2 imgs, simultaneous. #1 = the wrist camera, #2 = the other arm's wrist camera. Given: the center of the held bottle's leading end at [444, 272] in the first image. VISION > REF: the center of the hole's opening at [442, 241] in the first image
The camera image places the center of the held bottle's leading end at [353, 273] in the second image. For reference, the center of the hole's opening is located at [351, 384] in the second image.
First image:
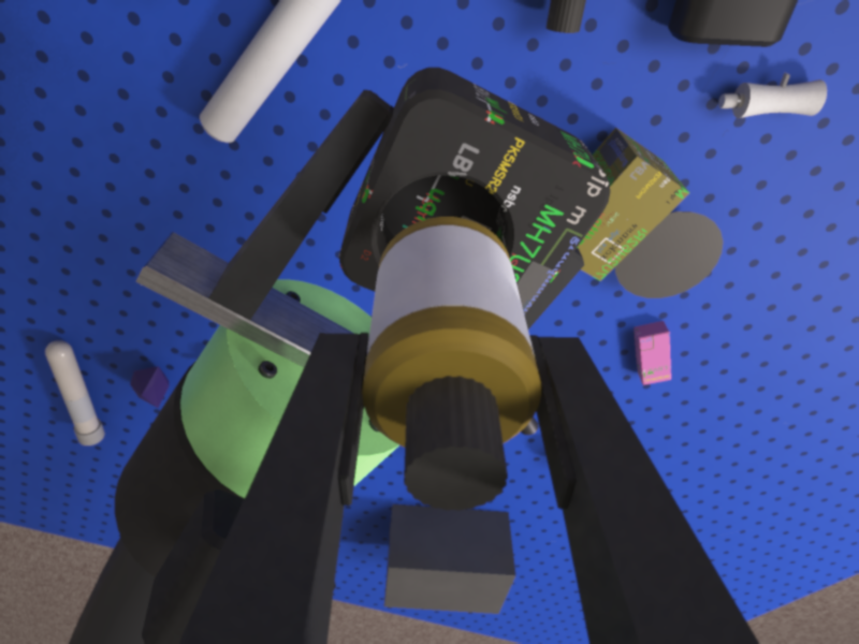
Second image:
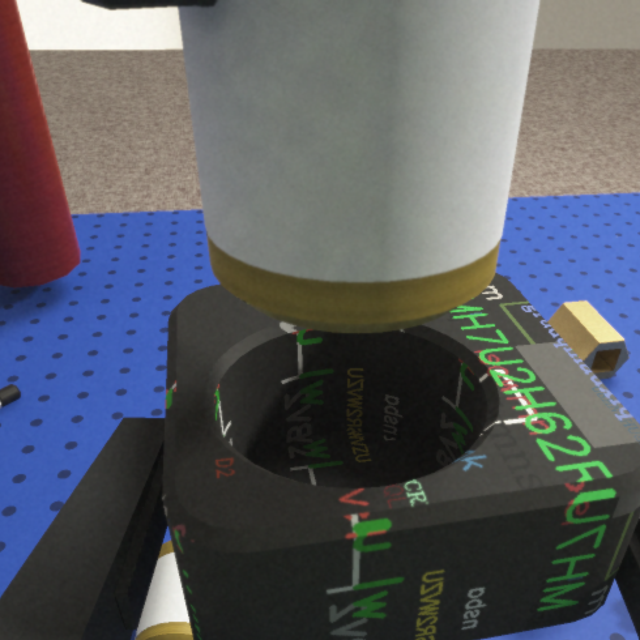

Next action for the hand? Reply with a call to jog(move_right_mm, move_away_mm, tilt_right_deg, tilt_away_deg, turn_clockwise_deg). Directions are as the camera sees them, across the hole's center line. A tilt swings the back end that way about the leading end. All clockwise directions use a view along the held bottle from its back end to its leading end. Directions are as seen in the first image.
jog(0.0, 0.0, 0, 0, 0)
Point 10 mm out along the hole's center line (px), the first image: [443, 265]
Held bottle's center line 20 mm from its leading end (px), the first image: [447, 336]
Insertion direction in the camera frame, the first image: [0.01, -0.61, 0.79]
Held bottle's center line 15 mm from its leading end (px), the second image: [356, 99]
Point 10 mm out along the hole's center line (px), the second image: [352, 299]
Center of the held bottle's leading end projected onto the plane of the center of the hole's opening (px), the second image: [351, 384]
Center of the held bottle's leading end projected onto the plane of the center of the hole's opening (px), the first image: [442, 241]
